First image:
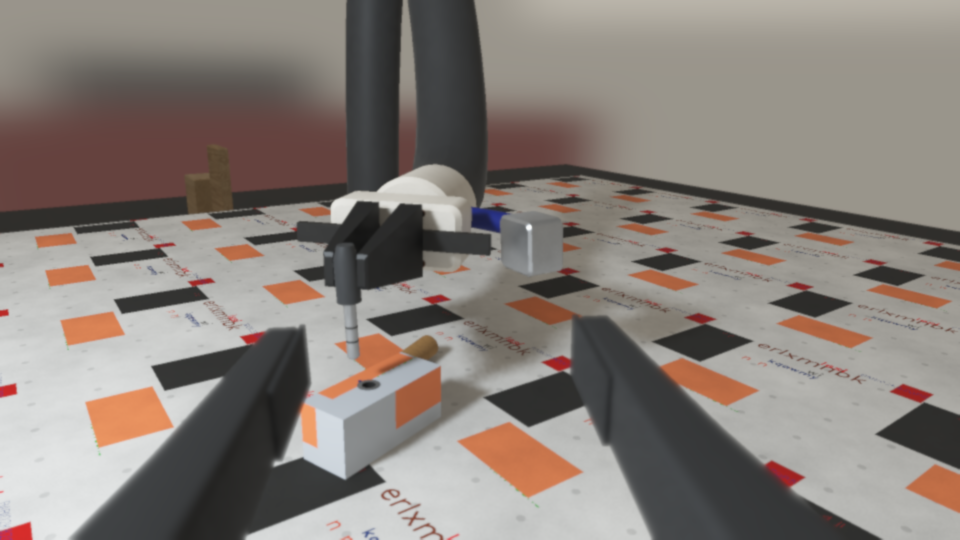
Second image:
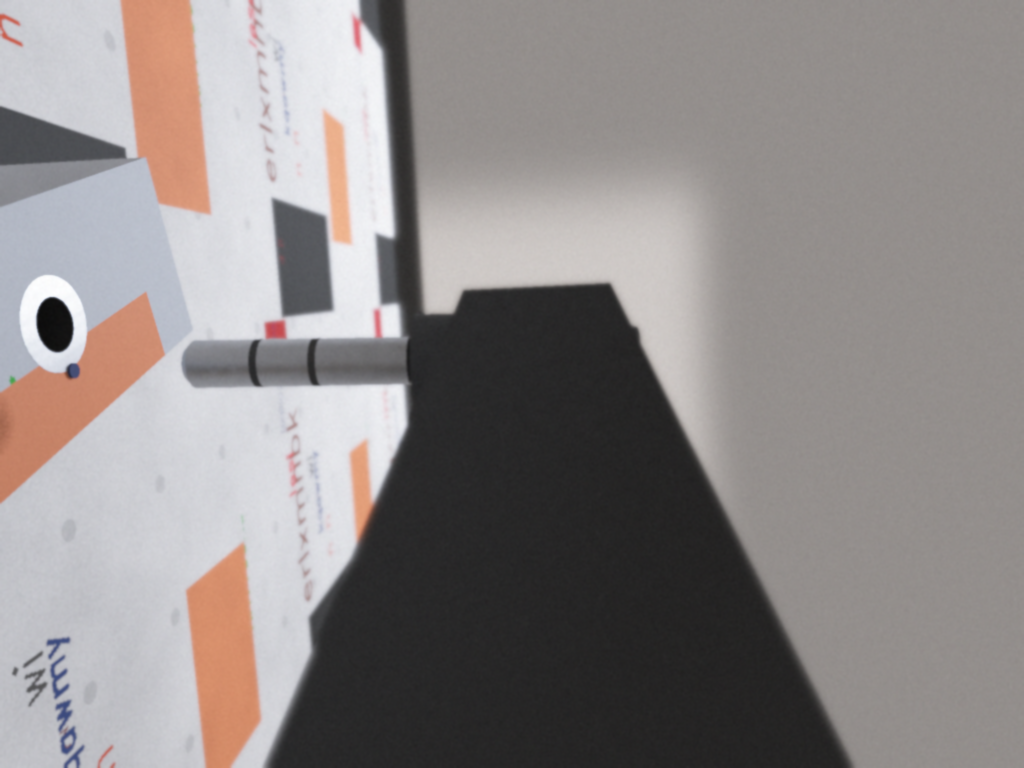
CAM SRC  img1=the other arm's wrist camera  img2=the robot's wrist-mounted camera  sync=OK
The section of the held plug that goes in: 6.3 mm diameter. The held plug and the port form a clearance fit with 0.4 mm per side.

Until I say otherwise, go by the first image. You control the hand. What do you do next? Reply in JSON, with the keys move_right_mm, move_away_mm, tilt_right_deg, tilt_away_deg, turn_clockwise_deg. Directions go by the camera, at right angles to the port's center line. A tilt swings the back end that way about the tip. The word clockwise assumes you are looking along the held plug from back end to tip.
{"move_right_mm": 7.1, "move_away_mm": -3.4, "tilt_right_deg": 2, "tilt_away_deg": -1, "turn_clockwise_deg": 0}

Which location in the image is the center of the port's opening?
[368, 384]

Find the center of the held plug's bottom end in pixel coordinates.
[353, 357]

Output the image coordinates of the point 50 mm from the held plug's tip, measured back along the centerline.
[346, 262]

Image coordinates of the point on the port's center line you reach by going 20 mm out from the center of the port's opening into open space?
[367, 348]

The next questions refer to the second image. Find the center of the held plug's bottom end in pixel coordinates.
[189, 364]

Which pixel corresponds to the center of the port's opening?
[55, 324]

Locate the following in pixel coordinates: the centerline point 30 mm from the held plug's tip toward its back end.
[417, 360]

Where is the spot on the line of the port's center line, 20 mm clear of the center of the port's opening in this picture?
[212, 317]

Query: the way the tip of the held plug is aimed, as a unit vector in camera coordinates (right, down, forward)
[-1.00, 0.02, 0.02]

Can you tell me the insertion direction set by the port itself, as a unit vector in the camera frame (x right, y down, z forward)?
[-1.00, 0.04, 0.05]

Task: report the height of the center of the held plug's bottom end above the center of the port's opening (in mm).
14.0 mm

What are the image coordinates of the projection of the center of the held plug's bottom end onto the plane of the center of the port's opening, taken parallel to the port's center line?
[86, 368]

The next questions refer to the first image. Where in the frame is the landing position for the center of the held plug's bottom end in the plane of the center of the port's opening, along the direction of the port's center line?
[354, 382]
